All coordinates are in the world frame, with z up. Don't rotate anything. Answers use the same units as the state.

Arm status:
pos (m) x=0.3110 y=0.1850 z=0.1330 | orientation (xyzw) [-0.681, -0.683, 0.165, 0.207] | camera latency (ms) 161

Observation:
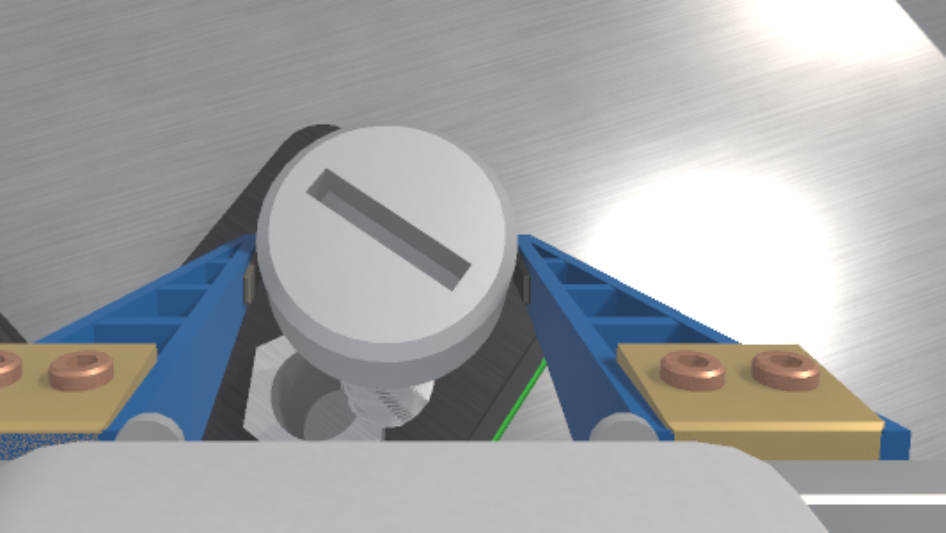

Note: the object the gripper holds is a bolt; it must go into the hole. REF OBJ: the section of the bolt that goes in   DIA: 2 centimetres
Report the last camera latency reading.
161 ms
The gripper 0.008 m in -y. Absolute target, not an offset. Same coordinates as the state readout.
x=0.3110 y=0.1770 z=0.1330
